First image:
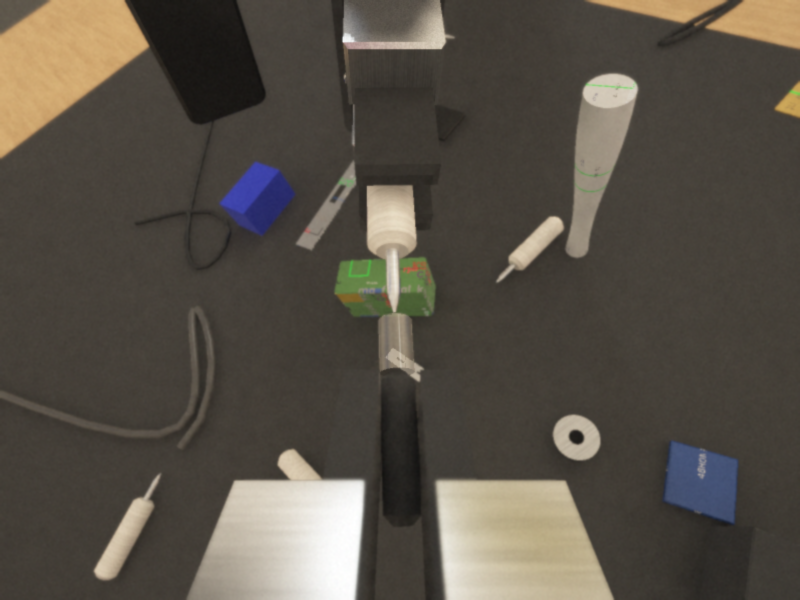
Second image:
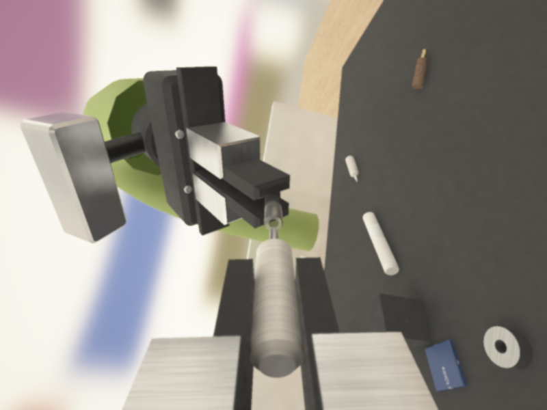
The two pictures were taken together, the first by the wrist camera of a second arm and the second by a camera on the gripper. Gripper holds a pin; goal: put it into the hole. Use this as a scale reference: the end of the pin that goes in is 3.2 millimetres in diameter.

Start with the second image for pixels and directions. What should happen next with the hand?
It's lined up and straight, so slide it straight in.
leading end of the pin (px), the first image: [394, 312]
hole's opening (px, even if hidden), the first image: [394, 318]
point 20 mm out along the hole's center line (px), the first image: [391, 241]
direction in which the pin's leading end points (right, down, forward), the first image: [0.04, 0.90, -0.43]
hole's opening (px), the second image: [273, 223]
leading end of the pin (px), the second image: [273, 225]
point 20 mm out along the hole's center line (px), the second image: [274, 255]
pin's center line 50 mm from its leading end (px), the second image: [276, 339]
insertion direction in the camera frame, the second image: [-0.01, -0.45, 0.89]
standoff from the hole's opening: 1.5 mm
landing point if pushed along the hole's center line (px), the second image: [273, 223]
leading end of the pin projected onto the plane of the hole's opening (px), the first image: [394, 318]
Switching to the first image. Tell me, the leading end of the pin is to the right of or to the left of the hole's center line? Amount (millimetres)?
0.0 mm
